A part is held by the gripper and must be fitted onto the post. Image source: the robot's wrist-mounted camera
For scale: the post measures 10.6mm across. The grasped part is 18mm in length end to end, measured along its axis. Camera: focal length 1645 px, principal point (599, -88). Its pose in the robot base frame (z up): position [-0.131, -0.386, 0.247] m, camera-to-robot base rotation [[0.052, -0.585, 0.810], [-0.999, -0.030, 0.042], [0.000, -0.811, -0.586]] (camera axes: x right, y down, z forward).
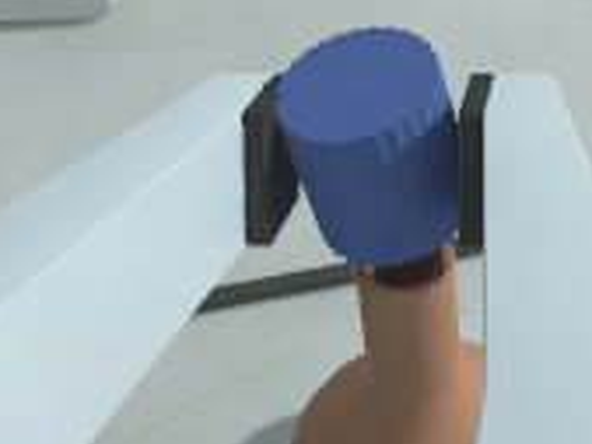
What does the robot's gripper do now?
Swing the part's rear end 10° right, pivoting on its leading end. Then guide it straight on.
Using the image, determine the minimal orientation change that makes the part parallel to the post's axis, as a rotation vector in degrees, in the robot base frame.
[10, 1, 0]
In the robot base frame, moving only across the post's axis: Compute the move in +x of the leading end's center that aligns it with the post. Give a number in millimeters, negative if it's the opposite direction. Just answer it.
-0.1
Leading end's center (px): (398, 205)
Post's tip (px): (403, 255)
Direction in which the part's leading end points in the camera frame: [0.17, 0.80, 0.58]
